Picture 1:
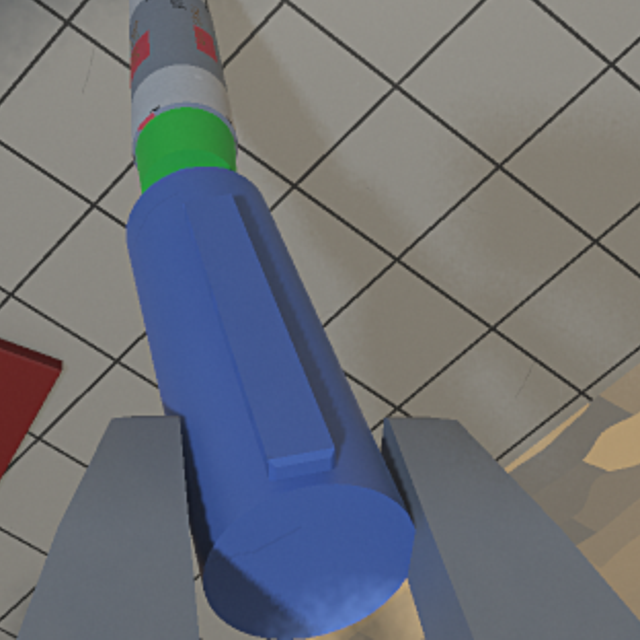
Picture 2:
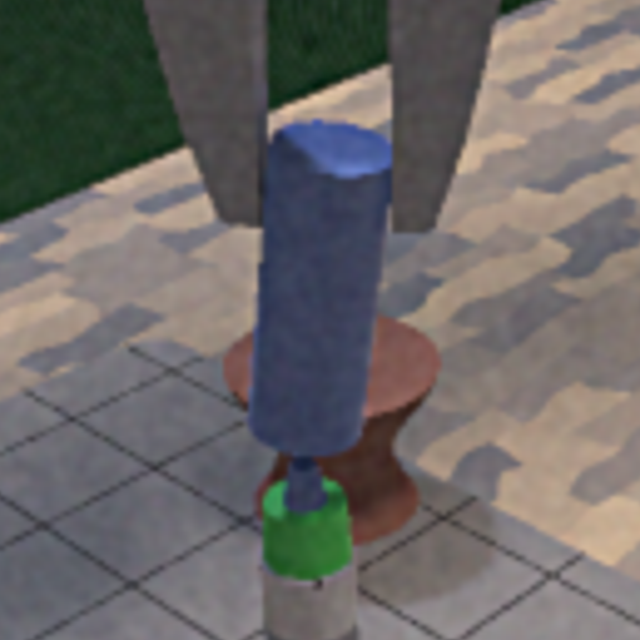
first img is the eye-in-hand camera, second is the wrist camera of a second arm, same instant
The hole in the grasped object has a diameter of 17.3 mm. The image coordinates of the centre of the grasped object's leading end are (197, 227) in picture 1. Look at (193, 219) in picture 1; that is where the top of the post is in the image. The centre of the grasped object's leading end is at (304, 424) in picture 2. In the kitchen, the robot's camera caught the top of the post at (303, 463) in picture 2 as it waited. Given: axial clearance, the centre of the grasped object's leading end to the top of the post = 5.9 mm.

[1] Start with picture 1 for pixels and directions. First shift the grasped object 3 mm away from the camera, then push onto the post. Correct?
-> Not yet. Swing the grasped object's back end 7° left, pivoting on its leading end. Then make that move, and slide it straight on.
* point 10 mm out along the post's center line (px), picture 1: (198, 263)
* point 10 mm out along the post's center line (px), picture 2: (300, 413)
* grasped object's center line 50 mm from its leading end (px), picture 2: (332, 156)
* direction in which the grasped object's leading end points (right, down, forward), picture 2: [-0.13, 0.83, 0.54]
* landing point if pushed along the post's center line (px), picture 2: (306, 454)
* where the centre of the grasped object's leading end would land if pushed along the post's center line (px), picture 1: (194, 202)
